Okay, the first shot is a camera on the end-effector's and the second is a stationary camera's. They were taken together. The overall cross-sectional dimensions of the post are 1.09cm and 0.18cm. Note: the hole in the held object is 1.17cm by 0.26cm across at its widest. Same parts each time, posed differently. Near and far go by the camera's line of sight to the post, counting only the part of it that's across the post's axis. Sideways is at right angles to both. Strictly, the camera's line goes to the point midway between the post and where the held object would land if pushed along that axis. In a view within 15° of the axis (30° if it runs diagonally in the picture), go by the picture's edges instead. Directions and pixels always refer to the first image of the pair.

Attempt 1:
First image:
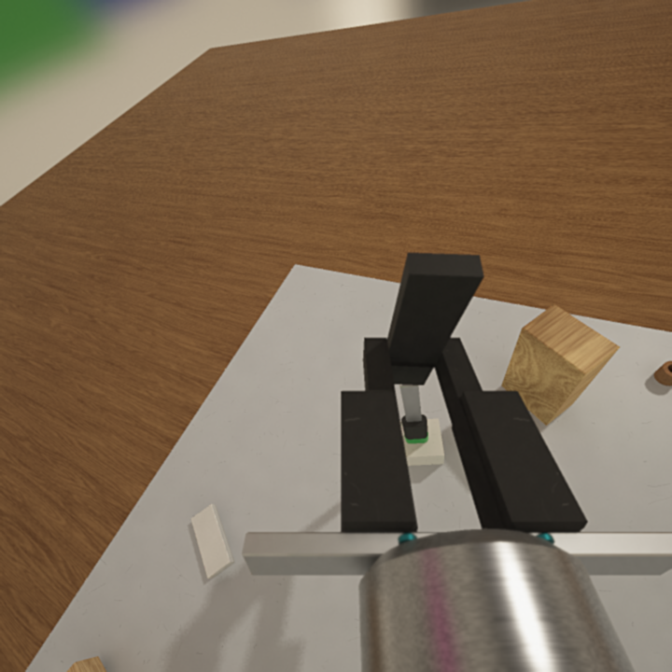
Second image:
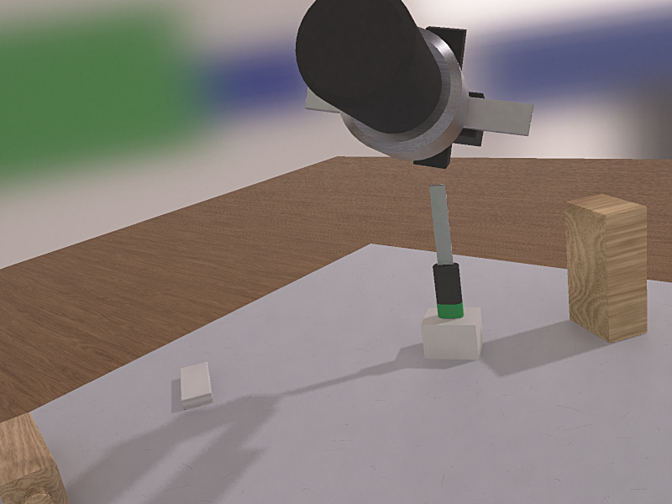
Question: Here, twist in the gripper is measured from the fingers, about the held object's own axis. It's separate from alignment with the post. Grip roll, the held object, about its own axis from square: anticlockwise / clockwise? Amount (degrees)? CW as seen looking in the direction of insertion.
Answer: clockwise, 2.8°
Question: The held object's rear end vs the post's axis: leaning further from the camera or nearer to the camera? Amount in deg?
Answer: nearer, 4.9°
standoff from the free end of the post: 14.8 mm

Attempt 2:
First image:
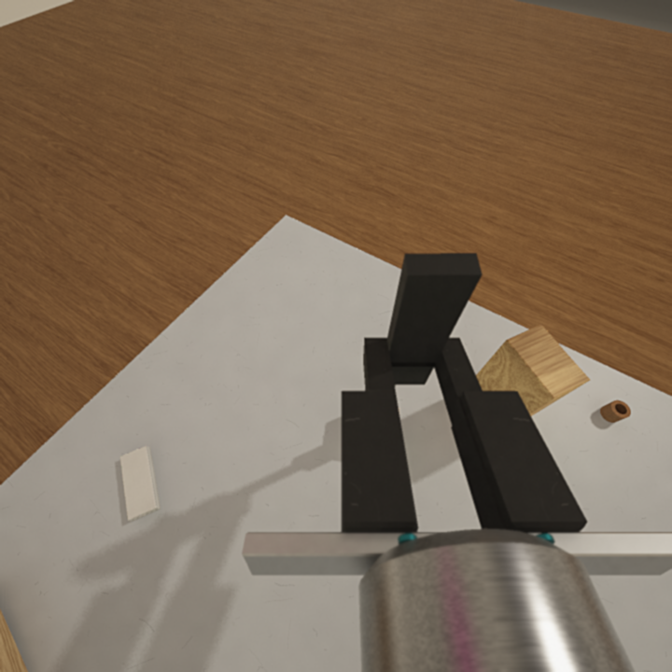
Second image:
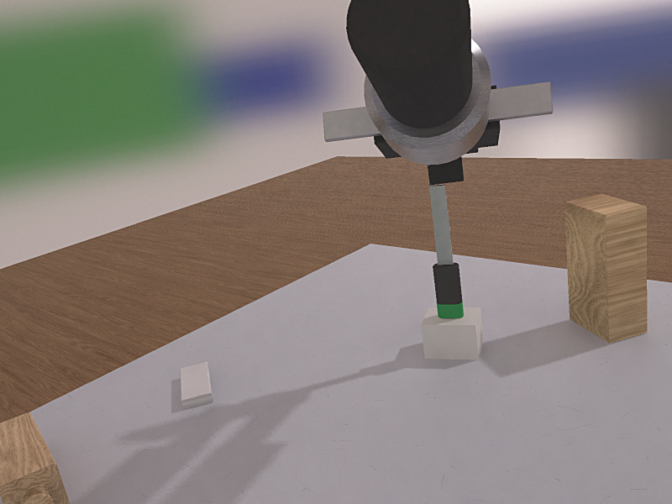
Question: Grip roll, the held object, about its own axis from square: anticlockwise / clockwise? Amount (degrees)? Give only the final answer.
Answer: 0.0°
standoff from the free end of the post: 2.4 mm

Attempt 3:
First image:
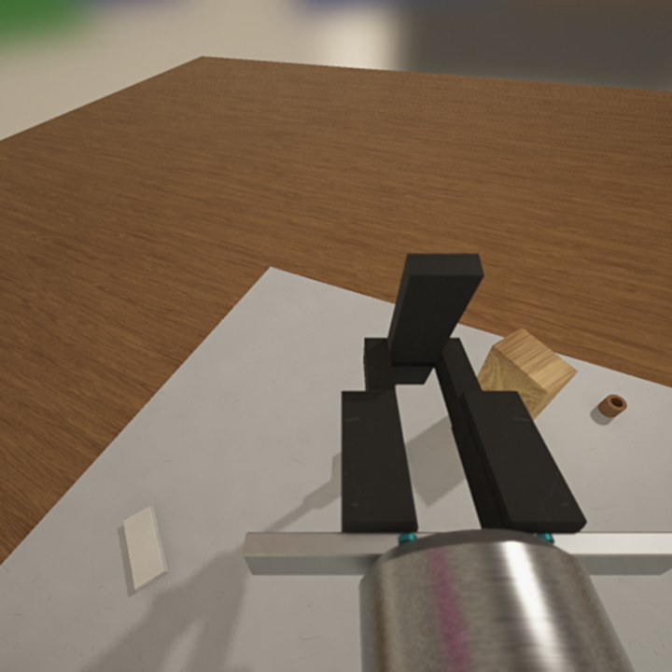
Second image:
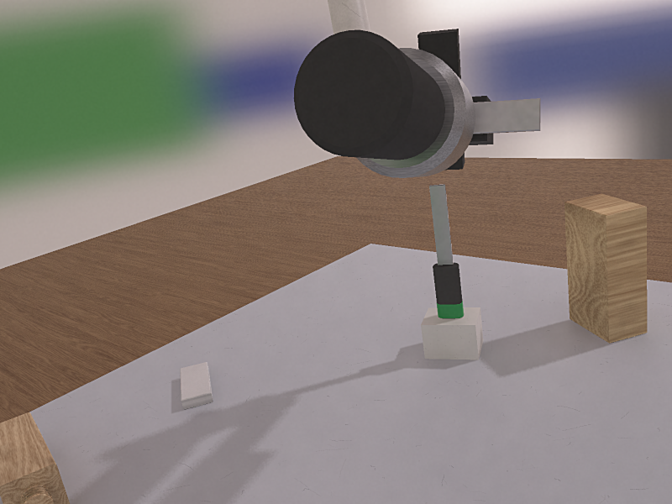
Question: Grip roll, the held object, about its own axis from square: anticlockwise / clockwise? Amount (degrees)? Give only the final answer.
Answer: 0.0°
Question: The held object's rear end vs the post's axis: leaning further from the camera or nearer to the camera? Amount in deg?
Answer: nearer, 7.6°
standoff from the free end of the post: 12.2 mm

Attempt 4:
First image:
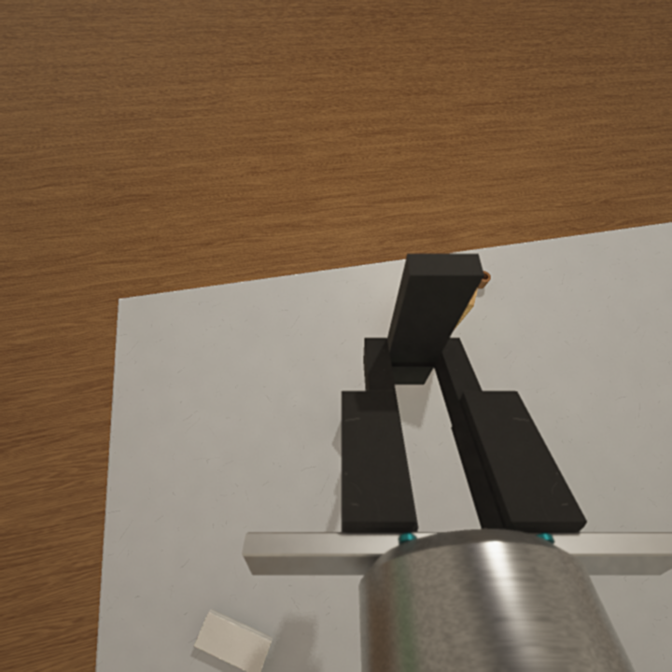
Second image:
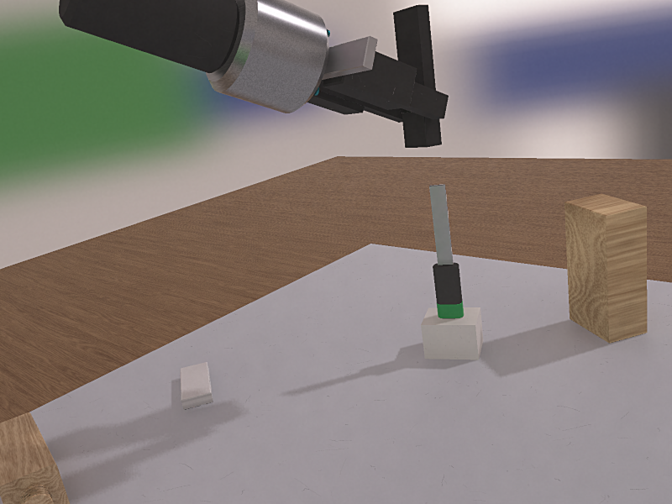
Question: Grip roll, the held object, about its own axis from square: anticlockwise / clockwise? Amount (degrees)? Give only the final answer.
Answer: 0.0°
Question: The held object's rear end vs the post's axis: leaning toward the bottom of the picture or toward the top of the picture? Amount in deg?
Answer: up, 4.6°
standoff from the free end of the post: 28.1 mm

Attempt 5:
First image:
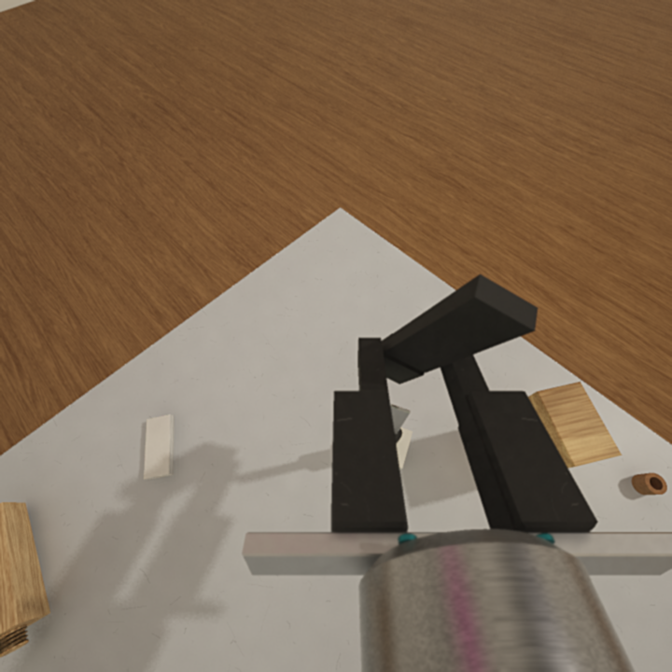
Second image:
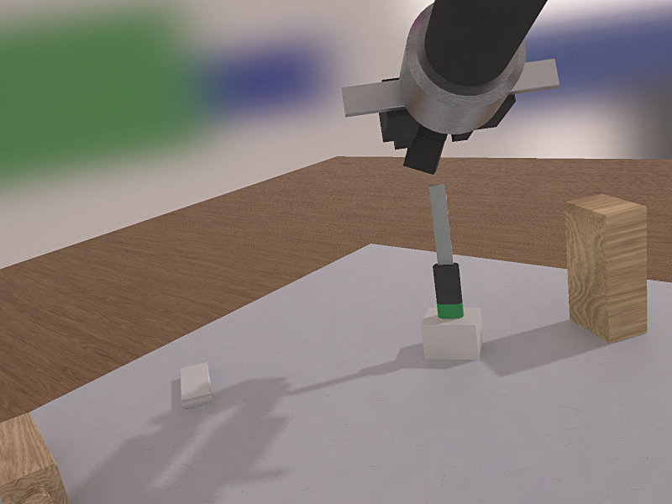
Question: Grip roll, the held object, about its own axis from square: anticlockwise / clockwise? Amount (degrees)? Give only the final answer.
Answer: clockwise, 21.3°
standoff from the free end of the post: 8.7 mm
